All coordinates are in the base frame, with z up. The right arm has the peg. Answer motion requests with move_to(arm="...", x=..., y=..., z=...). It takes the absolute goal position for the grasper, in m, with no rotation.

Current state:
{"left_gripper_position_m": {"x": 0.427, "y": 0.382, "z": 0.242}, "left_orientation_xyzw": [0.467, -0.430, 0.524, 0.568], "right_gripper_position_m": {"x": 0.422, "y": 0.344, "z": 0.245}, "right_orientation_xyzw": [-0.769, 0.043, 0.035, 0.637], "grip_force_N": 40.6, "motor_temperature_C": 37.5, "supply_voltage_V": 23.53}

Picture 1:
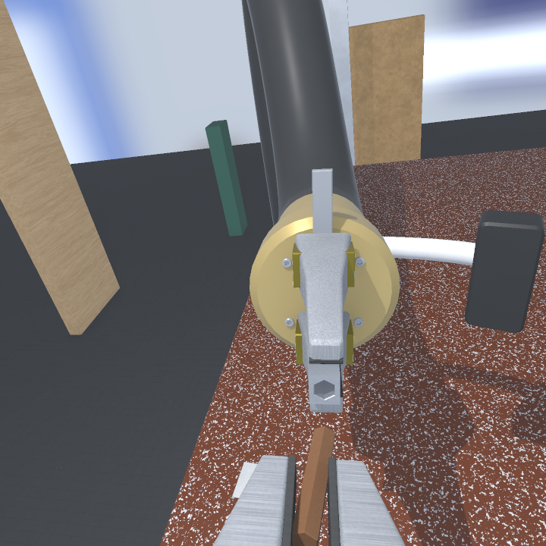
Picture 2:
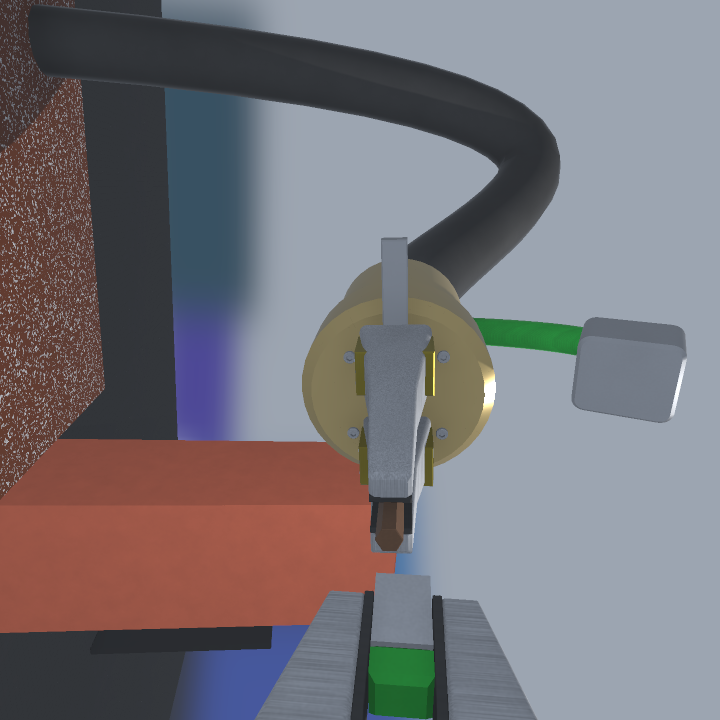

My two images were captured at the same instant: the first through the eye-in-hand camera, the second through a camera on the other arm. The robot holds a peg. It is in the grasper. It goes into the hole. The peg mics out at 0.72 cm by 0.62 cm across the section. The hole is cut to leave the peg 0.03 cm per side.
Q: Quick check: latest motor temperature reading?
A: 37.5 C

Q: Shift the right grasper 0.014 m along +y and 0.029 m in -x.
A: move_to(arm="right", x=0.393, y=0.358, z=0.245)
